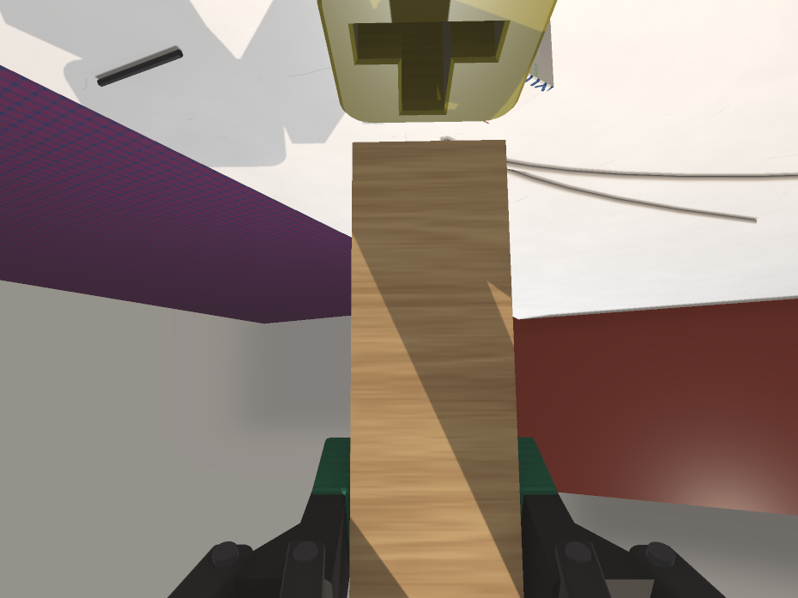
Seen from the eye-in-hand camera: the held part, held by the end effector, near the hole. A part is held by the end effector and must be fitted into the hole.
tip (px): x=425, y=175
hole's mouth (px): x=425, y=75
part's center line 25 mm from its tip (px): x=426, y=261
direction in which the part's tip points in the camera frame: [-0.01, -0.99, 0.13]
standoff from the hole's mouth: 31 mm
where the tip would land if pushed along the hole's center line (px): x=424, y=75

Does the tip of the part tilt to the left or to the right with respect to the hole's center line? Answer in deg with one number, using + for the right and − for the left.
0

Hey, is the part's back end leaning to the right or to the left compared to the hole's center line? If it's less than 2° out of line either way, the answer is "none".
none

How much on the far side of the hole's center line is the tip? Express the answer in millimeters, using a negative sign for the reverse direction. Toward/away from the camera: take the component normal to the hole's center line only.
0
